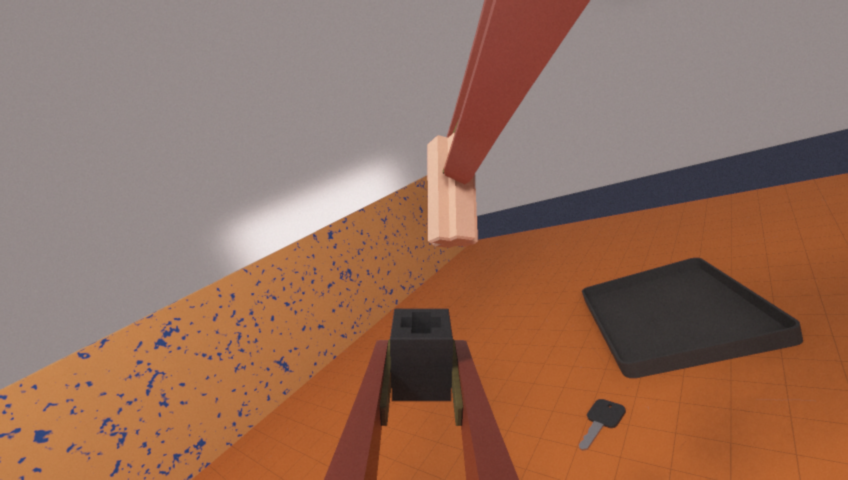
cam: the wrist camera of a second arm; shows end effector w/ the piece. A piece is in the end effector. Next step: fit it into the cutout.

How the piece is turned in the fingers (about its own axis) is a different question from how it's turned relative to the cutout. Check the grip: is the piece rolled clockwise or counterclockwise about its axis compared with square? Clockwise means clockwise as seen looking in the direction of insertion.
counterclockwise
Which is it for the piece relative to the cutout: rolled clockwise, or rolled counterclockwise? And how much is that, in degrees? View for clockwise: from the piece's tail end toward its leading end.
28° counterclockwise
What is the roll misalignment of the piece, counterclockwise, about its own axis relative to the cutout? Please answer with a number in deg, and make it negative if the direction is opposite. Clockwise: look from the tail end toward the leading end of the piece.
+28
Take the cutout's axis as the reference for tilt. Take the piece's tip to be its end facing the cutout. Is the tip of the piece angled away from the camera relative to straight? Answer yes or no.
no
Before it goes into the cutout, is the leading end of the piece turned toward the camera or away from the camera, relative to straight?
toward
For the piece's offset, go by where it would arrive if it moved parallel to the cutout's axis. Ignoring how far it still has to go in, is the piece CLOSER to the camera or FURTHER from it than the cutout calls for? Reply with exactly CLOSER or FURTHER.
CLOSER
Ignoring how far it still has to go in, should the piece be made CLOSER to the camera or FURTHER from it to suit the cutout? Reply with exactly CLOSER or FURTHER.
FURTHER
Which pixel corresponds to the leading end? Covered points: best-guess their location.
[453, 243]
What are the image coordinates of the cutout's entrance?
[421, 322]
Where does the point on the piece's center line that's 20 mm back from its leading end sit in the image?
[451, 180]
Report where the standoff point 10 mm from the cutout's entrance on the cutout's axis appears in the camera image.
[421, 295]
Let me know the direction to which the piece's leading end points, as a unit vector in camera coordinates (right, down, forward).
[0.00, 0.98, -0.22]
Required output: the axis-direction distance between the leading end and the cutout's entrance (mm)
29.0
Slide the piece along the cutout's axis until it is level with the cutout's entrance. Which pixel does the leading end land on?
[450, 328]
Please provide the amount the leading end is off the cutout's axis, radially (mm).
10.2
